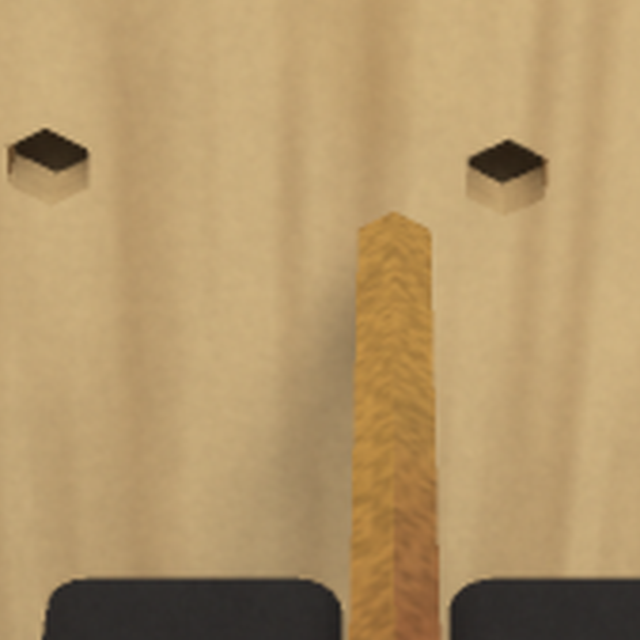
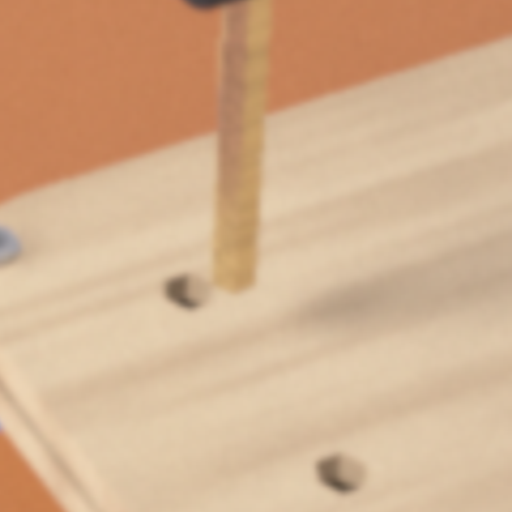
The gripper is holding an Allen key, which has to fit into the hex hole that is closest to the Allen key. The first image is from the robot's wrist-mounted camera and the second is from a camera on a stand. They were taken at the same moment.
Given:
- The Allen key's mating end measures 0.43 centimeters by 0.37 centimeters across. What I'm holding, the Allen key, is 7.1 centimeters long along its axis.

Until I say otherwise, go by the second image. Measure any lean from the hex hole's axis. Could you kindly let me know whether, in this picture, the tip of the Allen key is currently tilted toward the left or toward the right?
The tip is tilted toward the right.
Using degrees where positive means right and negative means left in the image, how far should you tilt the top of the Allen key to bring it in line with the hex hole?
3°
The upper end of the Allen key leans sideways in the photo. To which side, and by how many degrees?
Left, 3°
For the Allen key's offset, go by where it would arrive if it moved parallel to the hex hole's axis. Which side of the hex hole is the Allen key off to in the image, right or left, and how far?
Right, 3.5 mm
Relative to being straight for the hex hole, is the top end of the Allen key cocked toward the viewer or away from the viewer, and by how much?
Toward the viewer, 3°
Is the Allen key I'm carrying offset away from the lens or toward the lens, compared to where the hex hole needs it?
It's offset toward the lens.
